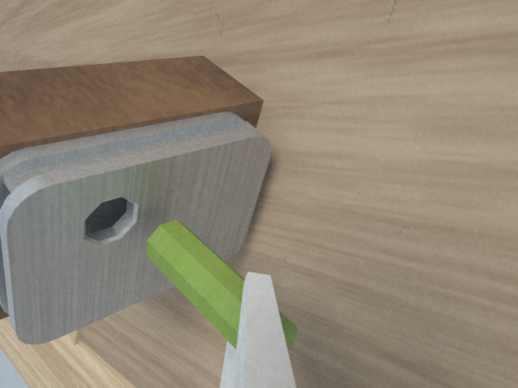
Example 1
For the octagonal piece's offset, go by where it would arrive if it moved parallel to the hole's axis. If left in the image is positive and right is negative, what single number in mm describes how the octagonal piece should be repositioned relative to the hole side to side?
+8 mm
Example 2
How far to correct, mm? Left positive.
8 mm
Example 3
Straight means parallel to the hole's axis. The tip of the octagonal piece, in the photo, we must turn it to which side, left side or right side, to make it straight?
right
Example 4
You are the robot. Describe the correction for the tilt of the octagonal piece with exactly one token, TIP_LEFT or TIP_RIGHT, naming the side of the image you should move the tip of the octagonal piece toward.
TIP_RIGHT
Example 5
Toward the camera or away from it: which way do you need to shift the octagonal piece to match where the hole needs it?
Toward
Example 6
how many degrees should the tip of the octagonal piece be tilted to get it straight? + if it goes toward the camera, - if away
+5°
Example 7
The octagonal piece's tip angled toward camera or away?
away
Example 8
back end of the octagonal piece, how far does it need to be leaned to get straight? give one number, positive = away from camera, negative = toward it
+5°
